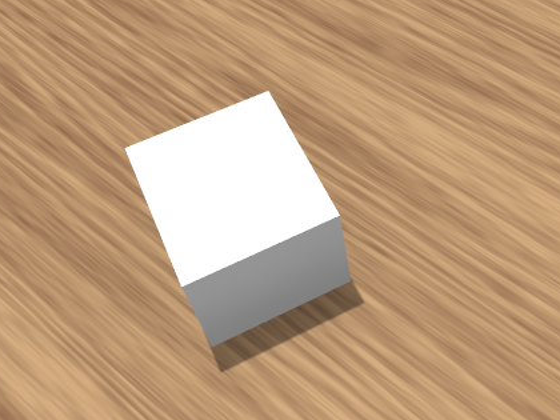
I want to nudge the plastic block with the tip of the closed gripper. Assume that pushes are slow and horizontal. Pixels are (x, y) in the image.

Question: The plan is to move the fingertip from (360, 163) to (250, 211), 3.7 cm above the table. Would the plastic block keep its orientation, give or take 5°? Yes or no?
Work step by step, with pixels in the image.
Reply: In the image, it goes mostly left.
The center of mass is at (240, 216). Projected to the push's height, it's at (232, 191).
The push's line passes below the center of mass.
Pushing left, below the center of mass, turns it clockwise.
Answer: No
